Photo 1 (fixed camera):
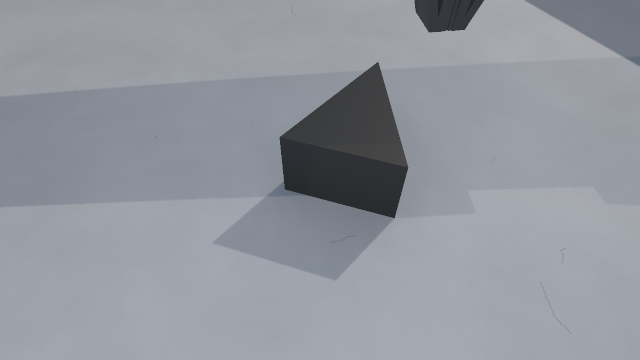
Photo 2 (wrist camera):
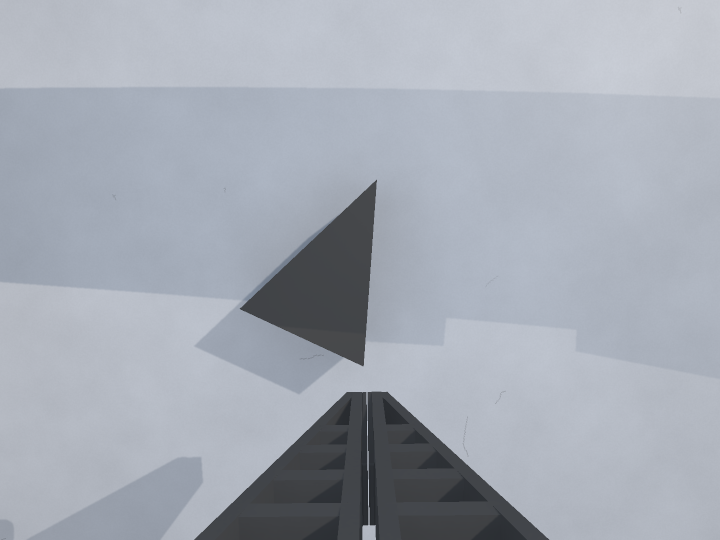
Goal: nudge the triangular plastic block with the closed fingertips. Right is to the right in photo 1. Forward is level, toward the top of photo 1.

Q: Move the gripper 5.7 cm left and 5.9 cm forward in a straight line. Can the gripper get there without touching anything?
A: Yes
